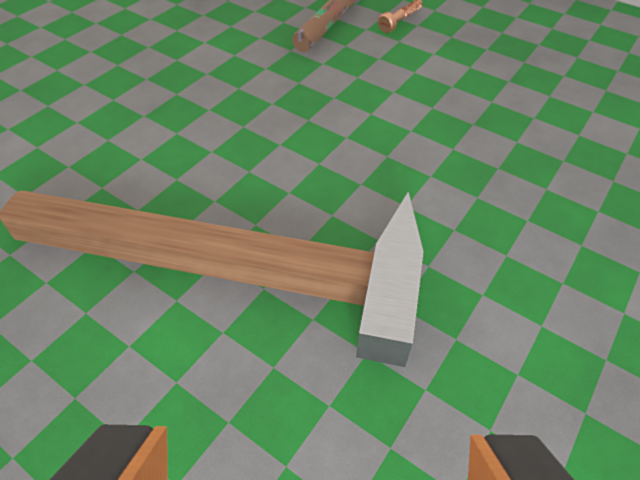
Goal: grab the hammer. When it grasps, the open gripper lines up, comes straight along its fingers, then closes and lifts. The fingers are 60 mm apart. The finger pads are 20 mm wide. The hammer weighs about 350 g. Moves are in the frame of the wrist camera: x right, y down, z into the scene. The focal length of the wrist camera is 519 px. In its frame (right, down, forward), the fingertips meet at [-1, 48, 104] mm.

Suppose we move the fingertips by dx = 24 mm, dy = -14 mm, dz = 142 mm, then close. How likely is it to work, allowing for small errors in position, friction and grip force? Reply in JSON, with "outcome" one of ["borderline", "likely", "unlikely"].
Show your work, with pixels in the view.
Open fingertips: [305, 308] and [432, 311]
Their height above the table: 14 mm
Way in: clear.
The fingers overlap it by 22 mm from their tips.
Width at the pads: 28 mm
Once gripped, the pads press on it head-on.
Weight: about 350 g
Center of mass: [364, 279]
The pads can hold that.
Answer: {"outcome": "likely"}

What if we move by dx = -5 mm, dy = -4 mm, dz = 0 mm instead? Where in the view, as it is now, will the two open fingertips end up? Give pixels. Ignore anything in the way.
[141, 452] and [440, 460]

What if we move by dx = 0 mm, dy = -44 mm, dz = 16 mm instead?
[187, 251] and [447, 258]
